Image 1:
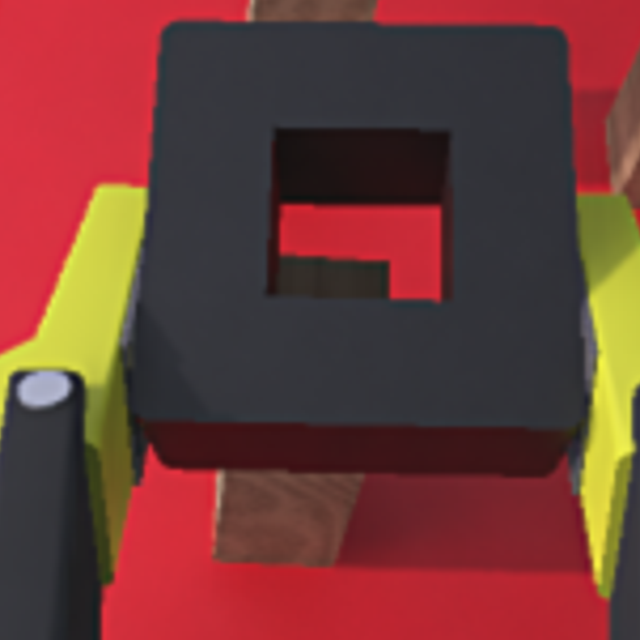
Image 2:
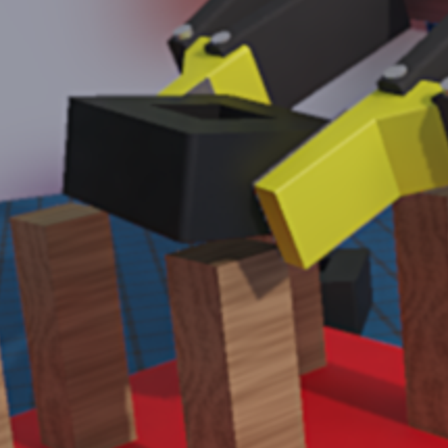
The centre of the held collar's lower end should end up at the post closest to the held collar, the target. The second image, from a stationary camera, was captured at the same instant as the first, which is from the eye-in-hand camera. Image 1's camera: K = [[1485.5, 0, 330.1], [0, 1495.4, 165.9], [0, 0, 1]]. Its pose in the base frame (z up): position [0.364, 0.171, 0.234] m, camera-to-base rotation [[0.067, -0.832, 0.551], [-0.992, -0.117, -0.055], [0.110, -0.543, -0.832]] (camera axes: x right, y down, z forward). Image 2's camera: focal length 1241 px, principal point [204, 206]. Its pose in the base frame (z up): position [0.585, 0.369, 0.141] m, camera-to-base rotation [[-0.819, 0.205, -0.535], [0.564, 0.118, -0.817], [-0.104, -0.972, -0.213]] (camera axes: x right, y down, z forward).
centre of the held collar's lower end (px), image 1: [359, 282]
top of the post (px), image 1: [315, 322]
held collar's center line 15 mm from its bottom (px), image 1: [360, 232]
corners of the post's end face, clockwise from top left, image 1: [242, 251], [390, 261], [391, 398], [235, 388]
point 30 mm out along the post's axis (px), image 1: [345, 188]
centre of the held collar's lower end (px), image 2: [203, 210]
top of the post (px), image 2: [224, 250]
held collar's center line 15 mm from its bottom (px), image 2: [209, 139]
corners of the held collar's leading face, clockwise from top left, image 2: [57, 193], [220, 182], [353, 227], [181, 245]
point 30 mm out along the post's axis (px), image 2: [209, 107]
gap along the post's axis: 8.4 mm
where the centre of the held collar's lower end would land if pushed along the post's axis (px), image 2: [207, 248]
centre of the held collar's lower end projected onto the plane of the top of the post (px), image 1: [350, 315]

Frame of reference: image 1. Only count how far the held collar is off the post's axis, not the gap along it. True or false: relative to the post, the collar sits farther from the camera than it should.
True

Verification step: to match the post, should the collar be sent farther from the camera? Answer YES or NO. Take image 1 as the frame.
NO

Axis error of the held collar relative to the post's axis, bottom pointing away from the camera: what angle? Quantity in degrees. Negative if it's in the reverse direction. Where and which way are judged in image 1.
10

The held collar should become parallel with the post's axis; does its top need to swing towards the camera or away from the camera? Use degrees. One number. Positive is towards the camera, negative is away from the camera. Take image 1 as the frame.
-10

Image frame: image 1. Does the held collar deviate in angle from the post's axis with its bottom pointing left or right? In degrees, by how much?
5° right
